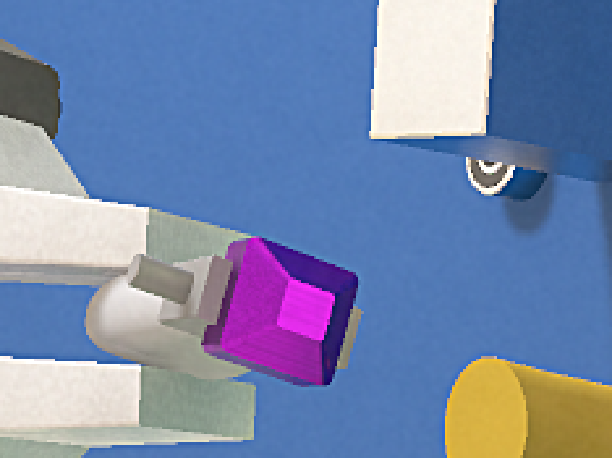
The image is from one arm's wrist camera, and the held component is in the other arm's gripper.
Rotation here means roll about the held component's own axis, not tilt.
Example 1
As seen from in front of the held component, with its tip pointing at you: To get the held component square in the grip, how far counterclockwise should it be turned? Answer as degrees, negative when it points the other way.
13

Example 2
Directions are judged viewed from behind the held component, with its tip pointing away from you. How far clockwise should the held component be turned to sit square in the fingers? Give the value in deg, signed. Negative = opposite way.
13

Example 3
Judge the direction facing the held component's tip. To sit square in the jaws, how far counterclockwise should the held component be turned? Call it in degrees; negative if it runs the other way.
13

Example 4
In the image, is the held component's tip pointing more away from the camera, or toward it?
Toward
